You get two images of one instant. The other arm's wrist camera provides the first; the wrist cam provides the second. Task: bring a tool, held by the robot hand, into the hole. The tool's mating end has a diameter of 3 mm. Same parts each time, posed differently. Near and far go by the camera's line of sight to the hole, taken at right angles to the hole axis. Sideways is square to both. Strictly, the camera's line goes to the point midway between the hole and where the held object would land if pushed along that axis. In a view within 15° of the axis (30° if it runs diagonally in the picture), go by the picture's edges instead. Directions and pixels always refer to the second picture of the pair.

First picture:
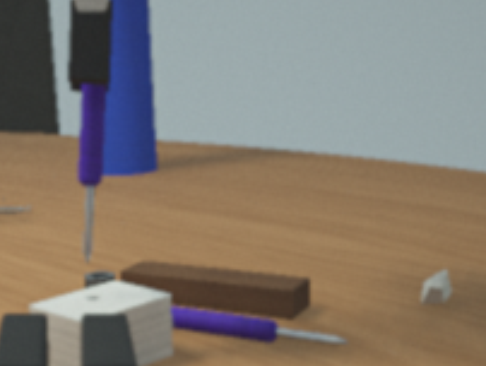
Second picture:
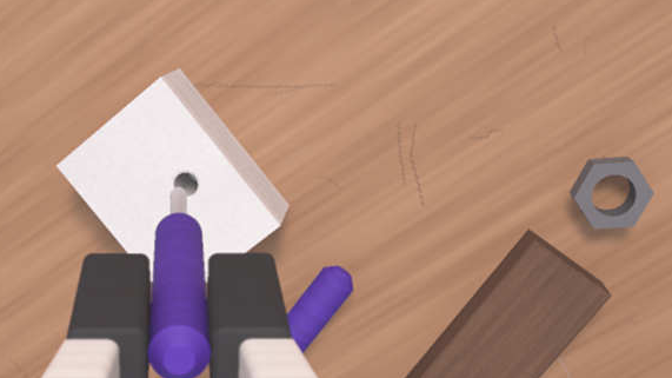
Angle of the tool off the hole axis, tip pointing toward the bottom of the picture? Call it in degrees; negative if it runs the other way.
-6.2

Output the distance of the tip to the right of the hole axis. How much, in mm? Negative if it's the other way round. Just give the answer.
+0.6

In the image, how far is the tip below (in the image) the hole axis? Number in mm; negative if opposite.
-1.4
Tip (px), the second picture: (178, 188)

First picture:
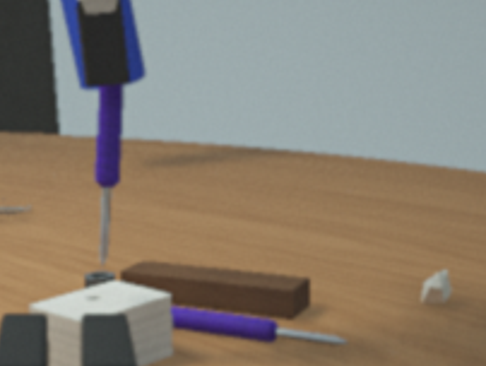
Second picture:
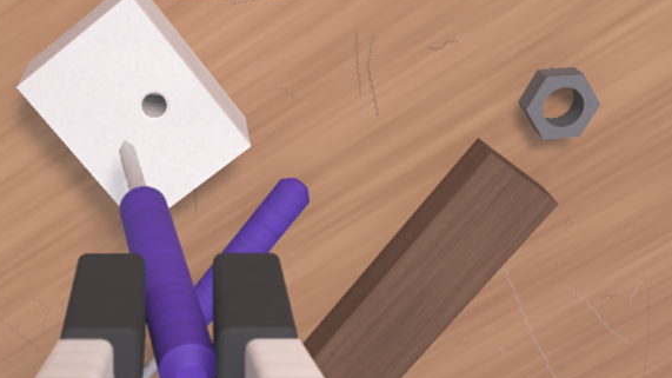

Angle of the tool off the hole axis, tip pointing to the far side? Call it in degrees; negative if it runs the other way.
-5.8

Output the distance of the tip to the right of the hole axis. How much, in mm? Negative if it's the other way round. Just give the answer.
-4.7

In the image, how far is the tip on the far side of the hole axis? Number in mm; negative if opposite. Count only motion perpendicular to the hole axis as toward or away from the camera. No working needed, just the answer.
+4.2
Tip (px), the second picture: (124, 141)

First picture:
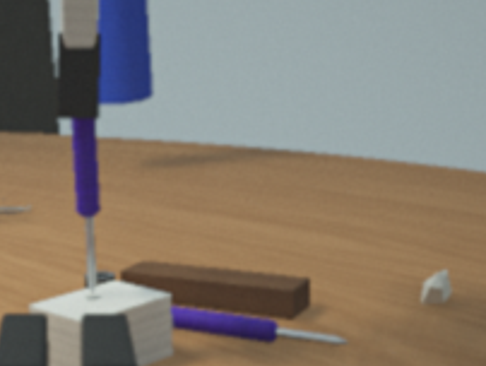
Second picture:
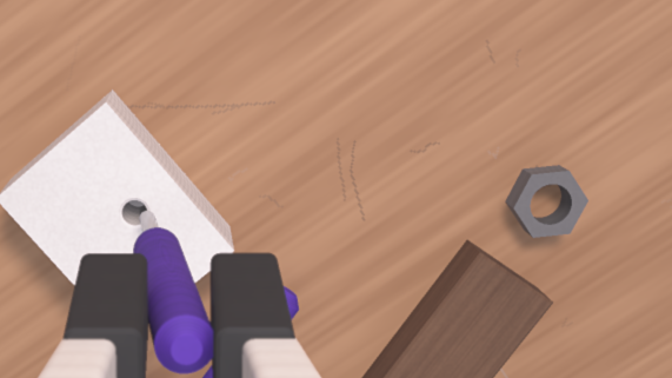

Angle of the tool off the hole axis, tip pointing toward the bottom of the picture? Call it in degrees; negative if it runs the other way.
-0.8

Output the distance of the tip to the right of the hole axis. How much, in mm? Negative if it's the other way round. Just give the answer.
+2.1

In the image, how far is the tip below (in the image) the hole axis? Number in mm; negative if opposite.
-0.1
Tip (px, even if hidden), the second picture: (145, 213)

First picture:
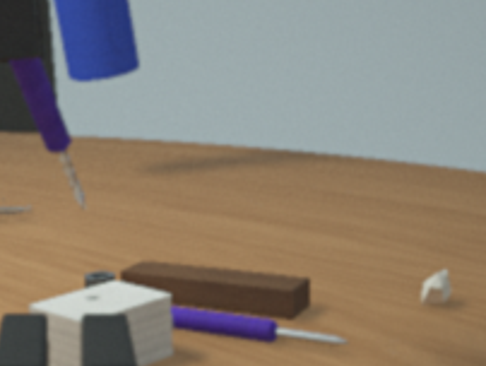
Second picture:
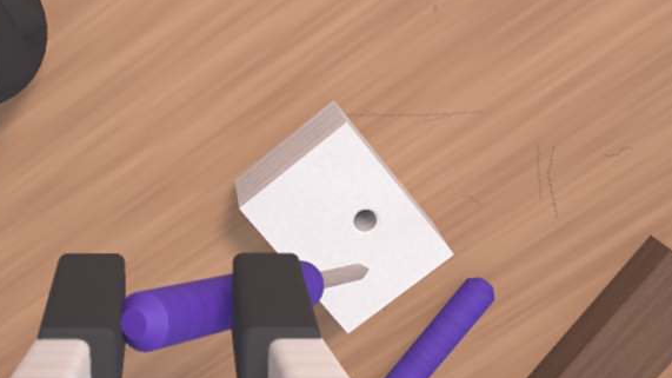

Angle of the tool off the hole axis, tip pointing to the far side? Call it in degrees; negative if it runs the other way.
+27.3

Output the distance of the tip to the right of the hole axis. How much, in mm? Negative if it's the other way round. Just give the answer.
-3.3

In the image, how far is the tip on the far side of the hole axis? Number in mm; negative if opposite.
-2.4
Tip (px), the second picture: (368, 269)

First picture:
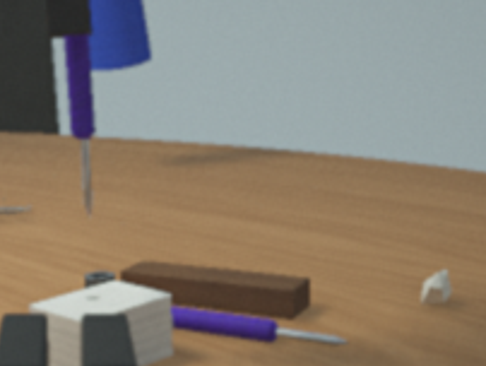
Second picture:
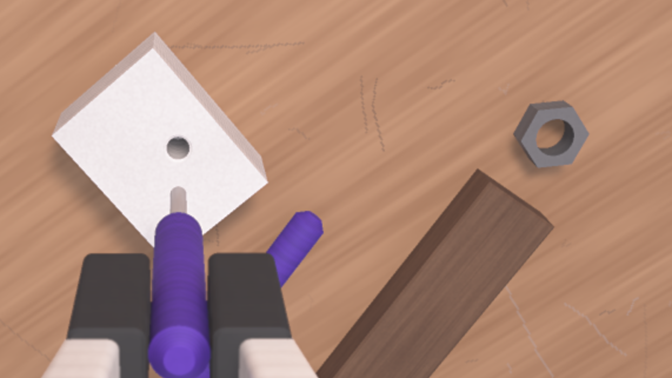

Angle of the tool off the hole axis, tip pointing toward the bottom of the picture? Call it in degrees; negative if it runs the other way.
-0.1

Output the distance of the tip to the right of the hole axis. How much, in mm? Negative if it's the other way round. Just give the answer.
0.0

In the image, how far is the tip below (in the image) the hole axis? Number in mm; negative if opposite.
+0.4
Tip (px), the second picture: (178, 187)

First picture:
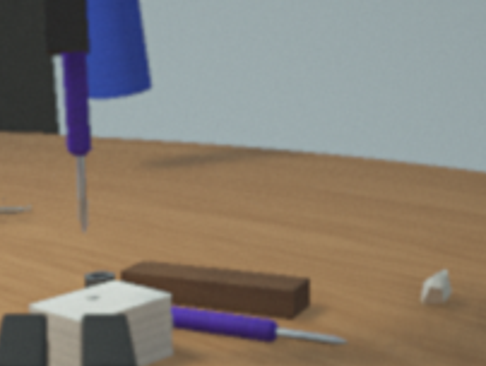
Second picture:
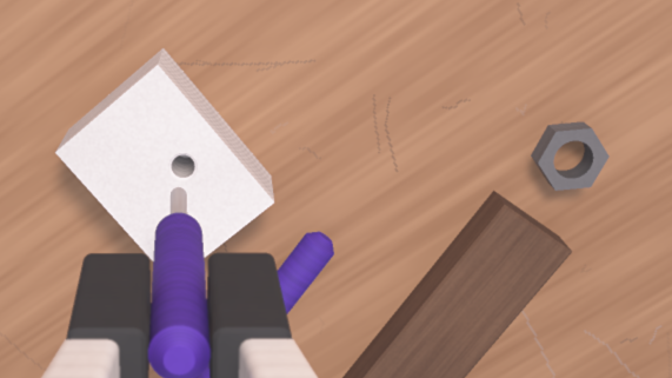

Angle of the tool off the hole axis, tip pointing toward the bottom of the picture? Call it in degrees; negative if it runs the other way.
-0.8

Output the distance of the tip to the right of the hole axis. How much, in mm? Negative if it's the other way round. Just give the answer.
0.0

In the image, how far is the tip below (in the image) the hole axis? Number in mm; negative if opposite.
-1.5
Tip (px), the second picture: (178, 188)
